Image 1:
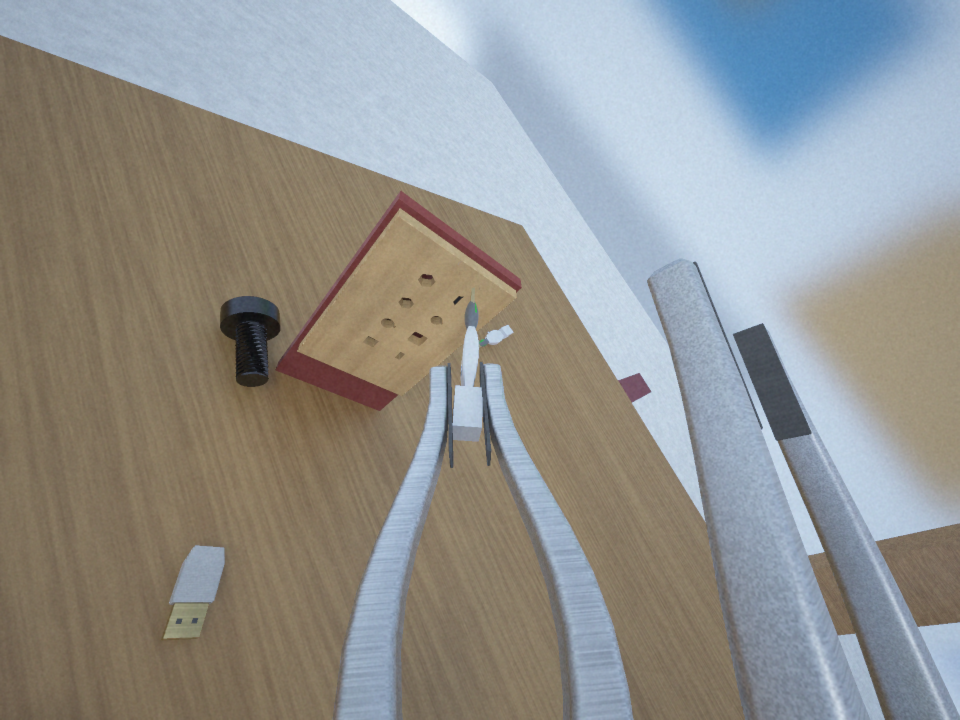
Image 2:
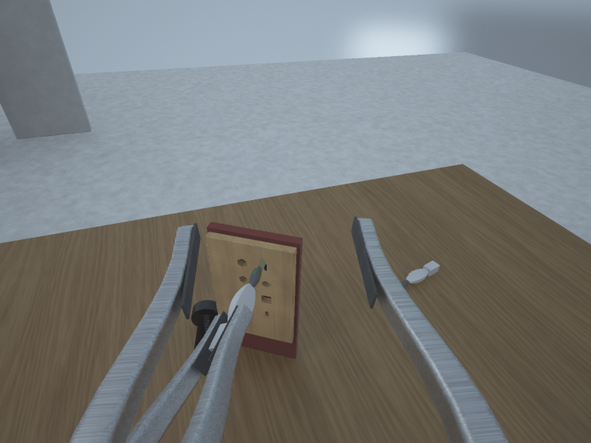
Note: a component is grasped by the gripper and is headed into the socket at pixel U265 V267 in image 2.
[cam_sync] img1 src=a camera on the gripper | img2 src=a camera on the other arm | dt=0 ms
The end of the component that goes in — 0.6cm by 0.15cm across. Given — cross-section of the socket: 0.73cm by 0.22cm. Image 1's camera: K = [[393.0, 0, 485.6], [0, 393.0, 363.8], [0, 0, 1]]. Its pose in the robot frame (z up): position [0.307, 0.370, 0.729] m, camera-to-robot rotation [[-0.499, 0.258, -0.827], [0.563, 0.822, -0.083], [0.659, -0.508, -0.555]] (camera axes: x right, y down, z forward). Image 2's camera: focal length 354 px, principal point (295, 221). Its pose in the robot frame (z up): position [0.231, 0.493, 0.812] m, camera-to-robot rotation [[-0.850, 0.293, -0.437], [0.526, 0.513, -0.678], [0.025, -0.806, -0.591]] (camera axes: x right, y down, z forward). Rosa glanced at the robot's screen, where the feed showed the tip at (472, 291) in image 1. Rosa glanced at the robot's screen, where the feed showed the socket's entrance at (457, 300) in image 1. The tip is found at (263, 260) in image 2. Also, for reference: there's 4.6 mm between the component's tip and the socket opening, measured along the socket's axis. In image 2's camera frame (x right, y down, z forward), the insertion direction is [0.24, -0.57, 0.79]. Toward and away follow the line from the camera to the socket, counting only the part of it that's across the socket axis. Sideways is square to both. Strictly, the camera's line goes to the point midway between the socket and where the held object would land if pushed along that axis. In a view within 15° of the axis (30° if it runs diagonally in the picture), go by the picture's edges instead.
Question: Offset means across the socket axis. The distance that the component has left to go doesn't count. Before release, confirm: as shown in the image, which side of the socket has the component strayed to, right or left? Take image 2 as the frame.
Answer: Left

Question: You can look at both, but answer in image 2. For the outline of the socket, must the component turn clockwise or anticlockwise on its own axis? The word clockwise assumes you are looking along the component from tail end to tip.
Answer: Clockwise

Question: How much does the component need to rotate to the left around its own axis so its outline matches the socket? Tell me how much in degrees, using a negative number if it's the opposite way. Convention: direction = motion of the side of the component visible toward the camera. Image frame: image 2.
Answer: -34.1

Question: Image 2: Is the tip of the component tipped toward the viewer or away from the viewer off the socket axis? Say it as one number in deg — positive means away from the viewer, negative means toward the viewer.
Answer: -3.6

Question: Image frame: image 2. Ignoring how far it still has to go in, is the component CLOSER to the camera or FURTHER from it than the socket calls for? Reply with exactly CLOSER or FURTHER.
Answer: CLOSER
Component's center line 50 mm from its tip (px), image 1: (468, 377)
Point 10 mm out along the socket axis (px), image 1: (457, 313)
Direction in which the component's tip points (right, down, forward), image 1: [0.01, -0.79, 0.62]
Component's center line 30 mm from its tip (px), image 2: (248, 292)
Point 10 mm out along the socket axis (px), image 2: (261, 276)
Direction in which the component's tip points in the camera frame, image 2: [0.25, -0.62, 0.75]
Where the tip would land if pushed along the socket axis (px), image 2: (265, 255)
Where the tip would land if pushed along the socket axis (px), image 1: (472, 285)
